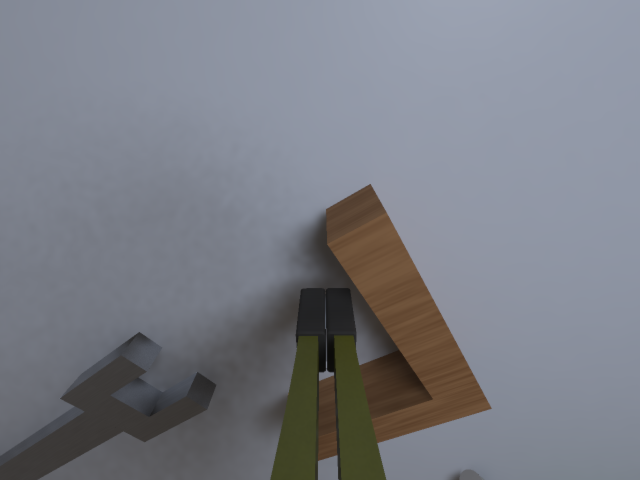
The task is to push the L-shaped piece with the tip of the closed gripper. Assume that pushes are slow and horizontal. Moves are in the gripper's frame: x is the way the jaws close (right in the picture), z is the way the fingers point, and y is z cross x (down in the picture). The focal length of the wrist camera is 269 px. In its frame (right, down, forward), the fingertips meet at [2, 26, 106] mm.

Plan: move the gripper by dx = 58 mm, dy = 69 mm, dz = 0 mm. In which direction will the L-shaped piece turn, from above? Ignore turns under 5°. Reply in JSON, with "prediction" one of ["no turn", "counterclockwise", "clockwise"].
{"prediction": "no turn"}
